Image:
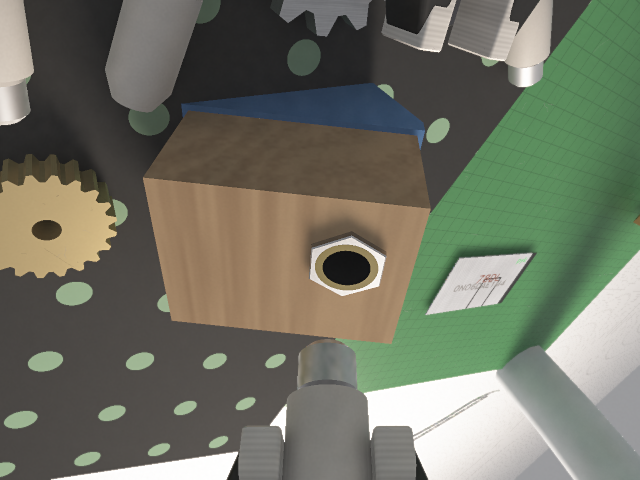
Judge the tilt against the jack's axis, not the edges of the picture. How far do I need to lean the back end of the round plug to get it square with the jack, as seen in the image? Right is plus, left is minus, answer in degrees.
-3.8°

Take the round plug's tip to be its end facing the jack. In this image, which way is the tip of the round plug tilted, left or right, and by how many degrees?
Left, 3.8 degrees

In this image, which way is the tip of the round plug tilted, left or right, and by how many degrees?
Left, 3.8 degrees

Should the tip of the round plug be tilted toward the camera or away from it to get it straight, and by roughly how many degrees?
Away from the camera, 7.6°

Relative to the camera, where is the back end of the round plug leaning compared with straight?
Away from the camera

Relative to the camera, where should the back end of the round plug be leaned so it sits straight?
Toward the camera

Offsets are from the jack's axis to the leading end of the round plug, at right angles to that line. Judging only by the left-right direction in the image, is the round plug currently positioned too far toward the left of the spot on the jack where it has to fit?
Yes

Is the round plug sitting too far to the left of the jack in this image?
Yes

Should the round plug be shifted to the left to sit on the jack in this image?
No
